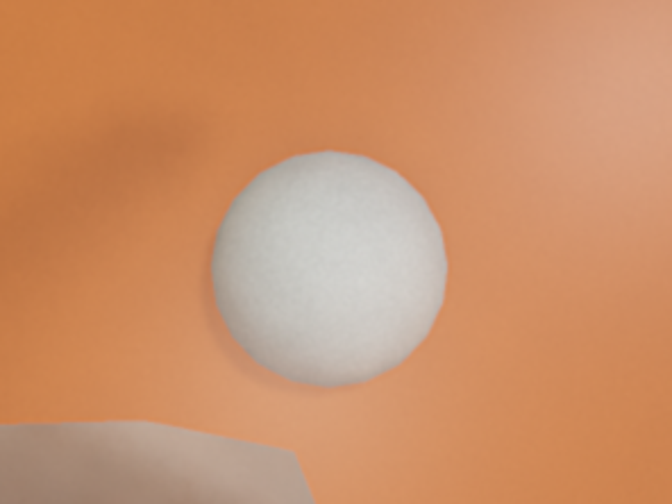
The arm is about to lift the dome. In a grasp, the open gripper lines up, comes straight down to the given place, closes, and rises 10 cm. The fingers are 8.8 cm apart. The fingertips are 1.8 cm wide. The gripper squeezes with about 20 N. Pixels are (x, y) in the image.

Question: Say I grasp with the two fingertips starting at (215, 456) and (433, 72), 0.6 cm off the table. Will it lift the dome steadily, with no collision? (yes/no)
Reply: yes
